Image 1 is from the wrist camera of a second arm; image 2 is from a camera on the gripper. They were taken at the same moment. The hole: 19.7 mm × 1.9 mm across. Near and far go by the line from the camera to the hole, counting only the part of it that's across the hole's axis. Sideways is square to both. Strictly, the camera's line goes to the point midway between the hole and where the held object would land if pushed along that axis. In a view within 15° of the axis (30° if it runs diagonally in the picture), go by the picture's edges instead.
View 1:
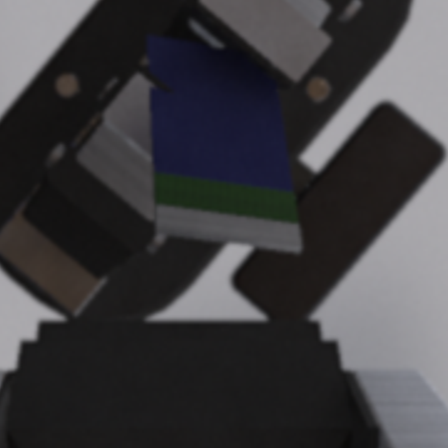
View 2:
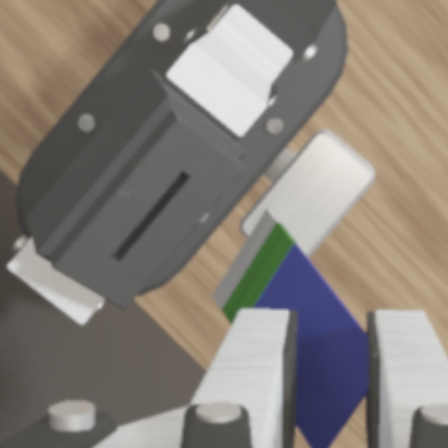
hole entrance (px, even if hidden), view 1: (179, 370)
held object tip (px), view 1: (229, 240)
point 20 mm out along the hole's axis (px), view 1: (179, 281)
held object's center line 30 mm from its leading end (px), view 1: (214, 86)
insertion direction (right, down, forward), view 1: [0.00, 0.50, -0.87]
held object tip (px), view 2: (241, 252)
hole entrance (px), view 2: (150, 217)
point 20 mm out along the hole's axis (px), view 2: (175, 271)
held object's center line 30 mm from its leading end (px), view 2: (323, 370)
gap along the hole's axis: 11 mm
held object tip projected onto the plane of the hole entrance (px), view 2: (224, 225)
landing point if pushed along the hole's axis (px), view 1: (232, 289)
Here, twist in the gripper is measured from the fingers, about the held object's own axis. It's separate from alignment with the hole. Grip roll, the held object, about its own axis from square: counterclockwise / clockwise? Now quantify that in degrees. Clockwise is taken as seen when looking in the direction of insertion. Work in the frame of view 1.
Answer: clockwise, 36°
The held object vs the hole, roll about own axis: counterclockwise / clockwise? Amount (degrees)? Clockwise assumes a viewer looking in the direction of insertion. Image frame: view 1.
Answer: counterclockwise, 13°
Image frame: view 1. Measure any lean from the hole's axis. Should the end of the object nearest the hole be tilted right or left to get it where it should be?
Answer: left
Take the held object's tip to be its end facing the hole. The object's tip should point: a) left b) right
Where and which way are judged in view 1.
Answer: a
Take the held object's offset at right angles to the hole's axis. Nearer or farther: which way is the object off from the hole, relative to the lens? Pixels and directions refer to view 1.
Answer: Nearer
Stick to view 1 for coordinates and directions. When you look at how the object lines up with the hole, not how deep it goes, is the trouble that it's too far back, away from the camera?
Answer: No
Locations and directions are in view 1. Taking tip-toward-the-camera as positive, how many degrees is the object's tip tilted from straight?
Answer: -15 degrees
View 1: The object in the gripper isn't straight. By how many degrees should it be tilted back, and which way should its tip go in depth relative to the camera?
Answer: 15°, tip toward the camera
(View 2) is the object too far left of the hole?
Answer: no
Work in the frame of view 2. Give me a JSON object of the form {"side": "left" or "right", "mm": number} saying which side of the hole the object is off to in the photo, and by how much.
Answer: {"side": "right", "mm": 11}
